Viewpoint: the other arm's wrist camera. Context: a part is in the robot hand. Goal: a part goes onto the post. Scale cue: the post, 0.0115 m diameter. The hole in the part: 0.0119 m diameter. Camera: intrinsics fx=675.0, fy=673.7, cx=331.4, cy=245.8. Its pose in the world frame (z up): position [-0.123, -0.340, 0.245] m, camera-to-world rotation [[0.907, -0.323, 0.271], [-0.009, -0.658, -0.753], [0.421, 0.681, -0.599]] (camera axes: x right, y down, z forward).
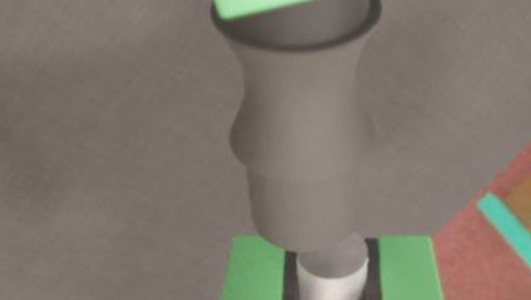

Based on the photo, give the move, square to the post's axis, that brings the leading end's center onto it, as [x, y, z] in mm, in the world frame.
[2.7, -0.1, 4.0]

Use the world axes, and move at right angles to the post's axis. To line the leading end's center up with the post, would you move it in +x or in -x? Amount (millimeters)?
2.7 mm +x

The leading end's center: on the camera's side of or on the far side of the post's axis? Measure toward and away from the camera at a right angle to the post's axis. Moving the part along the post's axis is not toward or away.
Far side

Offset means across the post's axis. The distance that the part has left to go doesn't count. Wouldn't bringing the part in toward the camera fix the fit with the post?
Yes

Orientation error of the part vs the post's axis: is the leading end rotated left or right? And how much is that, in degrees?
0°

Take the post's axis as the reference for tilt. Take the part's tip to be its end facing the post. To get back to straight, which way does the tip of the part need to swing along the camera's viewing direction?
Away from the camera

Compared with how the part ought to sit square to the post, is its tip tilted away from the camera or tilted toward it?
Toward it

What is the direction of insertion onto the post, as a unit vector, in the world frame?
[-0.01, -1.00, -0.01]

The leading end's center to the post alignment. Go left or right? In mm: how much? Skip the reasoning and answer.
4.0 mm right

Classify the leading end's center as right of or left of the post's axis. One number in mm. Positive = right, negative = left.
-4.0

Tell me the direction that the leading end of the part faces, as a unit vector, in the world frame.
[-0.01, -1.00, 0.02]
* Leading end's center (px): (306, 213)
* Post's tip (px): (332, 251)
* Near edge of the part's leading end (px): (305, 253)
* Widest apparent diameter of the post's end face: 71 px
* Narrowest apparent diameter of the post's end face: 54 px
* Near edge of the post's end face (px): (333, 279)
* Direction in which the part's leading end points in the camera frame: [0.00, 0.67, 0.74]
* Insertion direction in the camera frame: [0.00, 0.65, 0.76]
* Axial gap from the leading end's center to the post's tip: 6.2 mm
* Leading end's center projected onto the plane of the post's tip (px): (307, 239)
